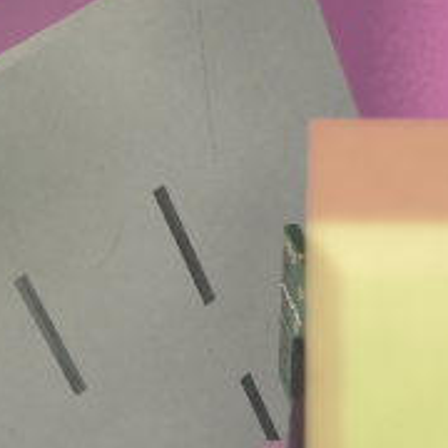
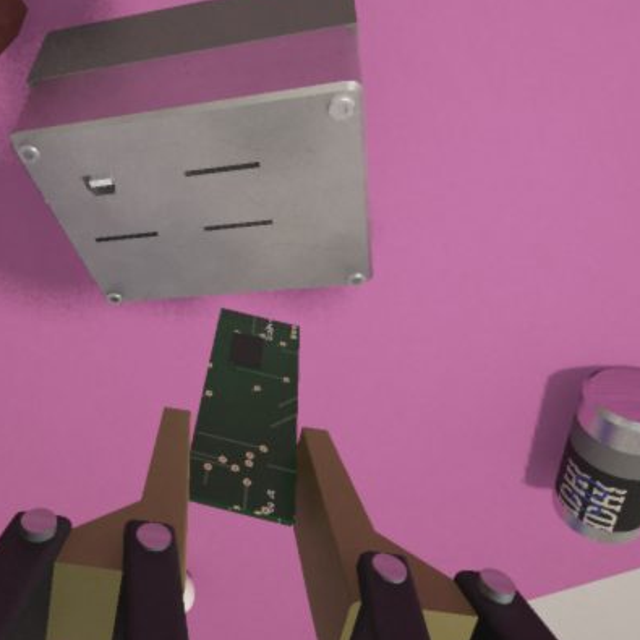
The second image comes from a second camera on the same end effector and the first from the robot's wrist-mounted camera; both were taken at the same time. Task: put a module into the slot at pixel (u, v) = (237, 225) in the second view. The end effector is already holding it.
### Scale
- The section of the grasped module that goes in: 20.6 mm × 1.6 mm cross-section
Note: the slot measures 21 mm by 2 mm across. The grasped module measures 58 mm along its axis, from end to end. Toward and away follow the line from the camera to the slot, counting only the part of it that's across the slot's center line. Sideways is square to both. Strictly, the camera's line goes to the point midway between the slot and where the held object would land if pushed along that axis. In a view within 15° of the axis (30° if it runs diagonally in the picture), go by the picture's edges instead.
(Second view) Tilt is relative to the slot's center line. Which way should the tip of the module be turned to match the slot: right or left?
Left

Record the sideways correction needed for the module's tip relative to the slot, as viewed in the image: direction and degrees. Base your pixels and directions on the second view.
Left, 3.4°

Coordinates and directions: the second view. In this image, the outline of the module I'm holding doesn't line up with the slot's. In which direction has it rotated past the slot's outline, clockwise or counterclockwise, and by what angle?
Clockwise, 21.9°.

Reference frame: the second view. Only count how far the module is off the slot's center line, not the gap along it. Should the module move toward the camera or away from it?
away

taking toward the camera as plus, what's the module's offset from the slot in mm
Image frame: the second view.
+4.3 mm

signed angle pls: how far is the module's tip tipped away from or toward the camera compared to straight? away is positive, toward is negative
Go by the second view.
+19.9°

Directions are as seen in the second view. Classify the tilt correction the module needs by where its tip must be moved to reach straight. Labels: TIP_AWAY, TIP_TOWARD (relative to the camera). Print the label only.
TIP_TOWARD

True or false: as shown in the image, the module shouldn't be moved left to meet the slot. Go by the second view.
False

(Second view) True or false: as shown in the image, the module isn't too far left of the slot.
True

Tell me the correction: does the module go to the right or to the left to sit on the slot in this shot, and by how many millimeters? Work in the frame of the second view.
To the left, 7.3 millimeters
